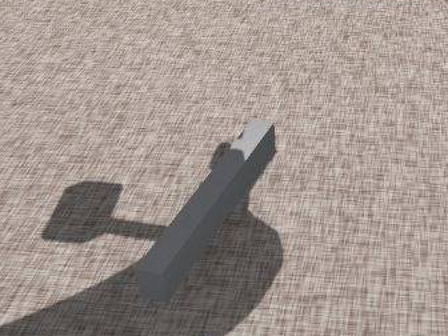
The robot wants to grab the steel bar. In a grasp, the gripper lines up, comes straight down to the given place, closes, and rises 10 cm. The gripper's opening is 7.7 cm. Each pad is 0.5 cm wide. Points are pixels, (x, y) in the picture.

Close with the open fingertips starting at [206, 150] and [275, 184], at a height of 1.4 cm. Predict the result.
It swings in the fingers, since they grip too far from its center of mass.
